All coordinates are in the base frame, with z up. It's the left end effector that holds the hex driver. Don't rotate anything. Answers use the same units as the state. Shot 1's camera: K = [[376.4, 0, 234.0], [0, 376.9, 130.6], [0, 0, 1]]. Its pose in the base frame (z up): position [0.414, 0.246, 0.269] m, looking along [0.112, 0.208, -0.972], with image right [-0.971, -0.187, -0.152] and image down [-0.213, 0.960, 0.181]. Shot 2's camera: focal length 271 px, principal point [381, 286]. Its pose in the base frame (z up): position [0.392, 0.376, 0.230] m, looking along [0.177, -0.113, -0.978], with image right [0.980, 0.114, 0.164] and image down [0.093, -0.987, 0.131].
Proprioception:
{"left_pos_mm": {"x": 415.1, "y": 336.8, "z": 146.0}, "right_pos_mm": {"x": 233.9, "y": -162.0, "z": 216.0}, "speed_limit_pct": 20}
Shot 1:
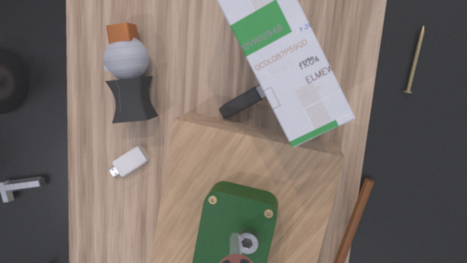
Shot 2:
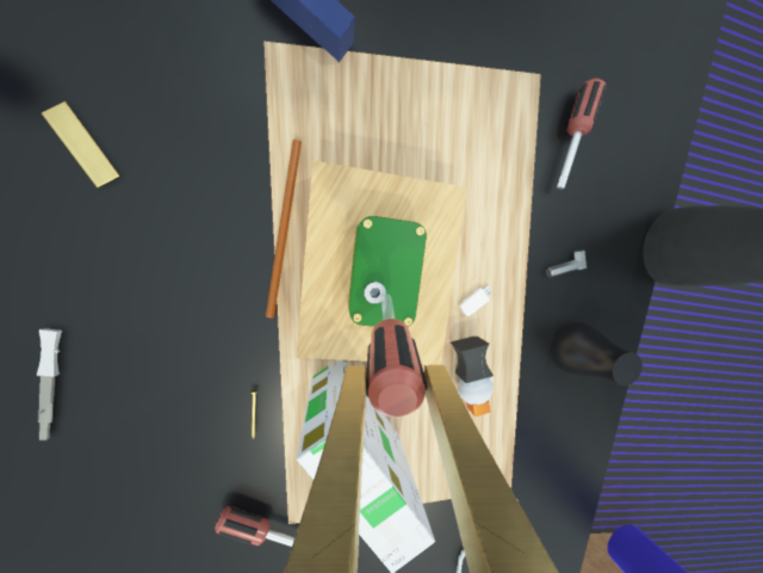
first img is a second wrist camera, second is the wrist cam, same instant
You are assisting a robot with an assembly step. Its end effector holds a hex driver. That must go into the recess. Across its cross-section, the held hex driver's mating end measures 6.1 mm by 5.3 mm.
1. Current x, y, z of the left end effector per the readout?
{"x": 415.1, "y": 336.8, "z": 146.0}
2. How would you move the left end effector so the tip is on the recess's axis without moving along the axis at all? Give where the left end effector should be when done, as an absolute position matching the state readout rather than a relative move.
{"x": 407.8, "y": 339.3, "z": 146.0}
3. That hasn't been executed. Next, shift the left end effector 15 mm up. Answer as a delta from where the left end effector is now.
{"x": 0.0, "y": 0.0, "z": 15.0}
